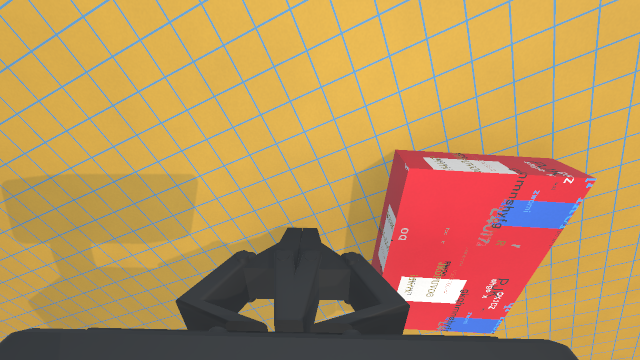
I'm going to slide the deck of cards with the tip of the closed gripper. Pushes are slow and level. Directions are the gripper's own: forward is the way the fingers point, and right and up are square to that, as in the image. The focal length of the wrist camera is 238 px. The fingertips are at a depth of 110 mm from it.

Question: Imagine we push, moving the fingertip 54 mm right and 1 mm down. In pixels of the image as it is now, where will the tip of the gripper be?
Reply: (421, 244)

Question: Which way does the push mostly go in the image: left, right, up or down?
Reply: right

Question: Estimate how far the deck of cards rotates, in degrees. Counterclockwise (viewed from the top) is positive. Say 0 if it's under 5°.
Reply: 0

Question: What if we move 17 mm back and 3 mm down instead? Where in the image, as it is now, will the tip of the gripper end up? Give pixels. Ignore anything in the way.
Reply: (299, 278)

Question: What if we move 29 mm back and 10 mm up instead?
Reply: (294, 279)
